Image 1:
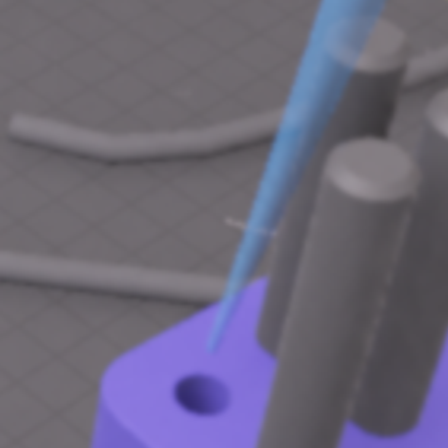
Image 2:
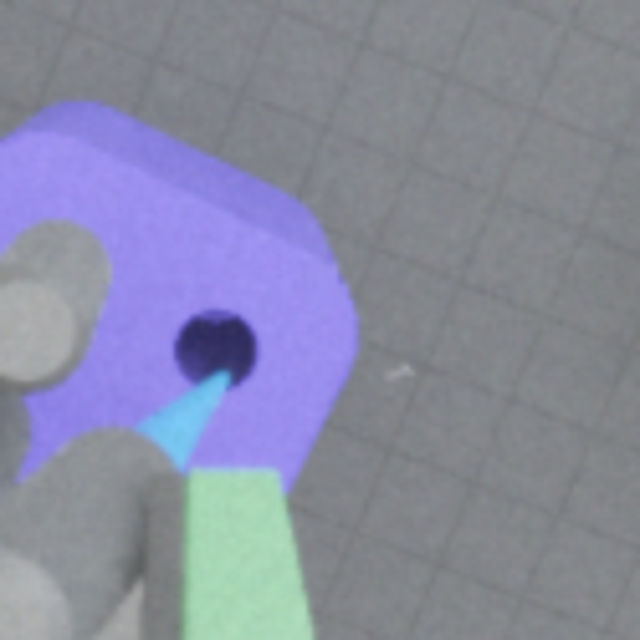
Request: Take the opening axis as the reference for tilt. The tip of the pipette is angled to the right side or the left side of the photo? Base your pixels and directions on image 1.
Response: It is angled to the left side.

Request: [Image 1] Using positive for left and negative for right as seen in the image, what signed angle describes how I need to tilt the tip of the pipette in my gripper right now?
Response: -7°

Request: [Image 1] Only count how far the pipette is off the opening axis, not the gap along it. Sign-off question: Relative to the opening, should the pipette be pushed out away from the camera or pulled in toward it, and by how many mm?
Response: In toward the camera, 1.5 mm

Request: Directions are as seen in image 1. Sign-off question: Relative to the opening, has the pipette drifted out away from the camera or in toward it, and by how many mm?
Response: Out away from the camera, 1.5 mm
